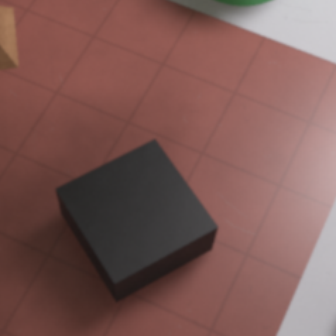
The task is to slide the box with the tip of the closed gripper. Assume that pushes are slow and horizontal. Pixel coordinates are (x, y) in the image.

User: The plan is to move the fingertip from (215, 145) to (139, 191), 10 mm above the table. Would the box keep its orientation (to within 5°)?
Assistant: No
